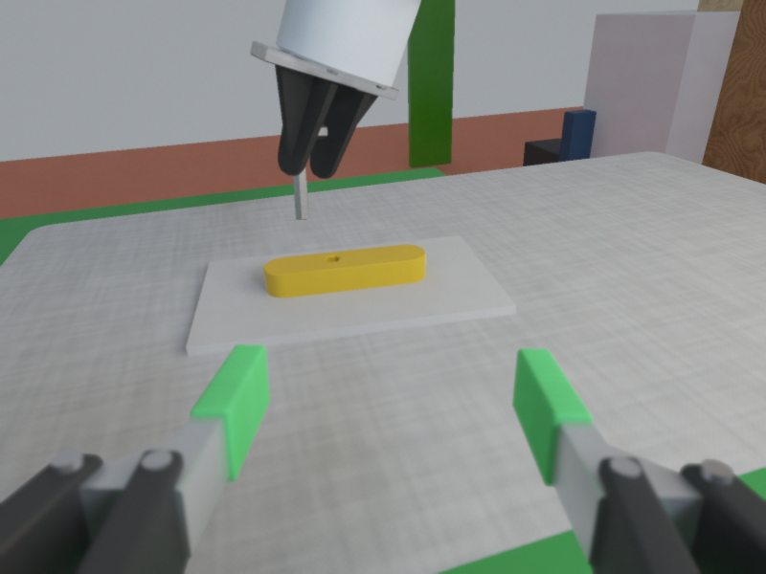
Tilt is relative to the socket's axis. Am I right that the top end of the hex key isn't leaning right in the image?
No

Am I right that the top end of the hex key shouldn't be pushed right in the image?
Yes

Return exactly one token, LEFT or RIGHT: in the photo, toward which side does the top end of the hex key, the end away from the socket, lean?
RIGHT

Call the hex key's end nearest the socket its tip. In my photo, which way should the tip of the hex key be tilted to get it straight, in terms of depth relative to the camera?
Away from the camera

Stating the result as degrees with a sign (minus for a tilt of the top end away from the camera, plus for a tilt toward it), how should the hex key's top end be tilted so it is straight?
+13.8°

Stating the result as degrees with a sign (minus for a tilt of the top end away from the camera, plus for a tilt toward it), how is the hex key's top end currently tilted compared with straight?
-13.8°

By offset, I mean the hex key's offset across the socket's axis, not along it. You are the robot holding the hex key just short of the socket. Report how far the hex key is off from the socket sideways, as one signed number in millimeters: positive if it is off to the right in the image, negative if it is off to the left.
-14 mm

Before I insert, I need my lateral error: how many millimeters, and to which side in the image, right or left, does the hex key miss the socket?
14 mm, left

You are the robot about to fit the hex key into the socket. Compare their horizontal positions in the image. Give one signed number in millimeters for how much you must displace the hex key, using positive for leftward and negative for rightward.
-14 mm
